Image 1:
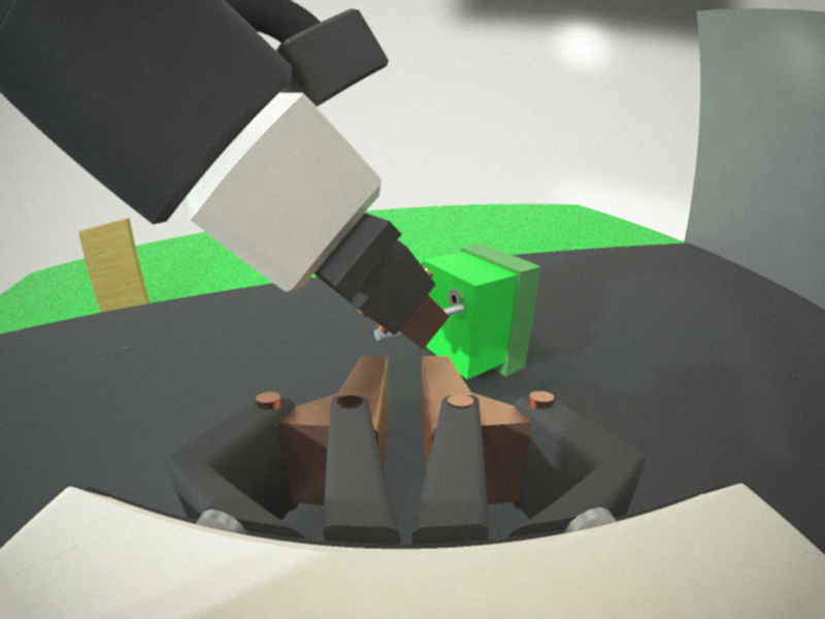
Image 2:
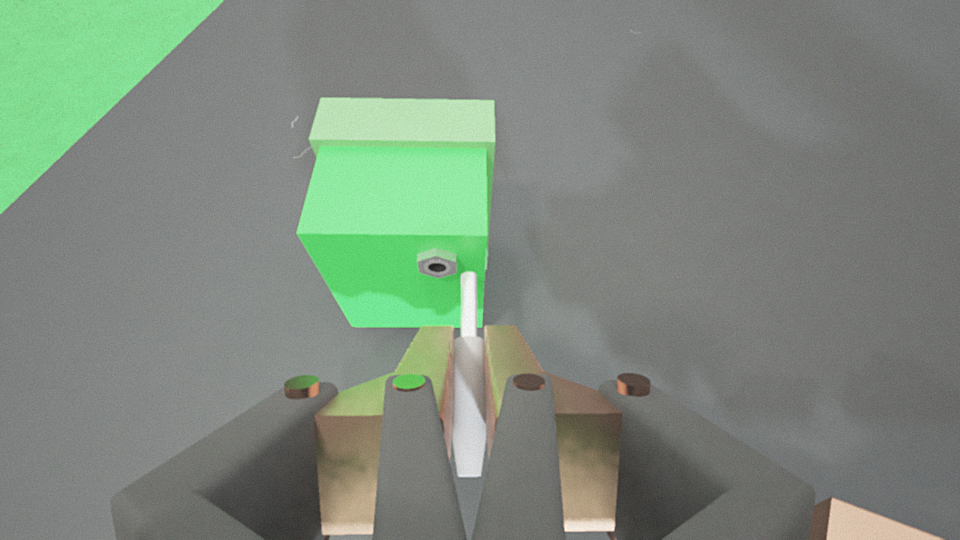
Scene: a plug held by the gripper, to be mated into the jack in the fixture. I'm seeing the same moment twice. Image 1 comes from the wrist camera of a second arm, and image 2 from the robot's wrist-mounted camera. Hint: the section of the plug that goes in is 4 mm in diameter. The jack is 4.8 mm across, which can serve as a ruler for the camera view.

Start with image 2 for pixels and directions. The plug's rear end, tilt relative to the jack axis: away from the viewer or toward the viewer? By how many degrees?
0.6° away
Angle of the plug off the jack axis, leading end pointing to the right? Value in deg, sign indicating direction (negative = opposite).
-0.7
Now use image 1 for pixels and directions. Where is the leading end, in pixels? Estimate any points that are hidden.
[462, 307]
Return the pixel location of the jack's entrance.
[454, 299]
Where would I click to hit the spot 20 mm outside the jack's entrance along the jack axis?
[420, 308]
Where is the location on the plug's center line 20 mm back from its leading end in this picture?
[428, 318]
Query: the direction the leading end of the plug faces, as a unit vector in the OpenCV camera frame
[0.84, -0.25, 0.47]
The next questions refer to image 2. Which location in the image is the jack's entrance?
[437, 267]
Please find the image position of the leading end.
[469, 274]
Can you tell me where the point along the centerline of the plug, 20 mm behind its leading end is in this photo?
[469, 349]
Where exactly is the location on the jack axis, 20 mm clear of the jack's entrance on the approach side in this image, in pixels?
[432, 342]
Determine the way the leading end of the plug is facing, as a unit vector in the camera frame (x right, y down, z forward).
[-0.01, -0.86, 0.50]
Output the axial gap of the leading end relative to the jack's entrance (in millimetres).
1
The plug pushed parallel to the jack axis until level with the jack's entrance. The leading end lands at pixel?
[469, 270]
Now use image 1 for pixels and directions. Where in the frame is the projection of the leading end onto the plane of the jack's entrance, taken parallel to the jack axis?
[464, 307]
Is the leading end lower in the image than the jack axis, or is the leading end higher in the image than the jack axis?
Lower
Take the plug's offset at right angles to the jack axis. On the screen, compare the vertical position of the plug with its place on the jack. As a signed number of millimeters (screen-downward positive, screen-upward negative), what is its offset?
+5 mm
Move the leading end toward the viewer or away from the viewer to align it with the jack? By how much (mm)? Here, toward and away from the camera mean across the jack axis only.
6 mm away
